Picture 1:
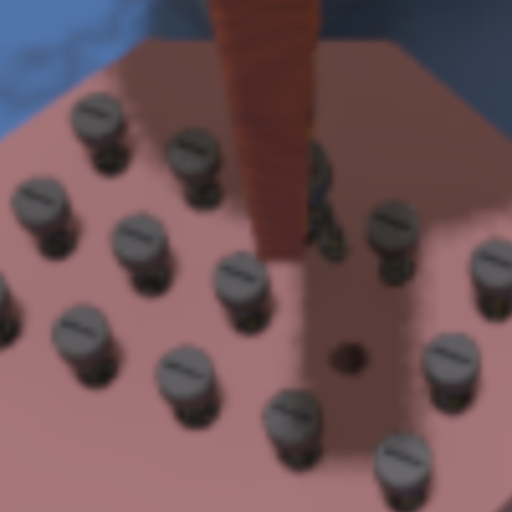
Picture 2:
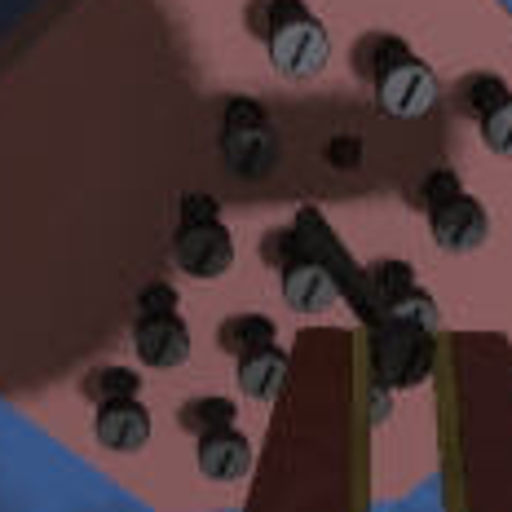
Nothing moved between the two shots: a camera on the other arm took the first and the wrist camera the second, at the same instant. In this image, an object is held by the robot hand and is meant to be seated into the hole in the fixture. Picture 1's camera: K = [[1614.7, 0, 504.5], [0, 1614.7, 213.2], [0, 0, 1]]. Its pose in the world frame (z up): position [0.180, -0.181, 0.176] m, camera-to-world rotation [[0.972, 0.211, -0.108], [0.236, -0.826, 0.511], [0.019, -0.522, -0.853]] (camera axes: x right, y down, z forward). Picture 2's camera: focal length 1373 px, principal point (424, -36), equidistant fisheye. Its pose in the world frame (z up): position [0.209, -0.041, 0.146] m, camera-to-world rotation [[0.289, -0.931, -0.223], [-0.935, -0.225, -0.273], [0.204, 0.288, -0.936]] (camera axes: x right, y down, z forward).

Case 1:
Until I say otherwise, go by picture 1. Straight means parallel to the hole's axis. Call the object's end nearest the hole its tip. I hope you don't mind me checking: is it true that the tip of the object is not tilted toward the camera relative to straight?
Yes
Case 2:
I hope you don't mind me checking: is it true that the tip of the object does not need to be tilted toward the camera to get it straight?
No
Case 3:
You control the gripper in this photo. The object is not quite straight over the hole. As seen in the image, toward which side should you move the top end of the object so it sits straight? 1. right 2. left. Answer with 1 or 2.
1
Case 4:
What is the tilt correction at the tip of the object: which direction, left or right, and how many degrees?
Left, 5°
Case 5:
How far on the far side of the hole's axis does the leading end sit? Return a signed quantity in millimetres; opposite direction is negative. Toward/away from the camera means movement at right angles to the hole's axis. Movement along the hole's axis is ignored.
8
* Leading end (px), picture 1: (335, 251)
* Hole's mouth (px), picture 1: (350, 357)
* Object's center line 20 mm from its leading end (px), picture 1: (312, 201)
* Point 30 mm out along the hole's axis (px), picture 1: (334, 248)
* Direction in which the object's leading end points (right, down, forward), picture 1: [0.04, 0.32, 0.95]
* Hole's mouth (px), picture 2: (344, 154)
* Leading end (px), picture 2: (306, 218)
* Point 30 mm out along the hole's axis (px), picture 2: (382, 258)
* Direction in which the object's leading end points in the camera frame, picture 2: [-0.41, -0.33, 0.85]
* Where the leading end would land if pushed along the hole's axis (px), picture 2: (291, 163)
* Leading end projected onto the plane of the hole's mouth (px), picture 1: (344, 309)
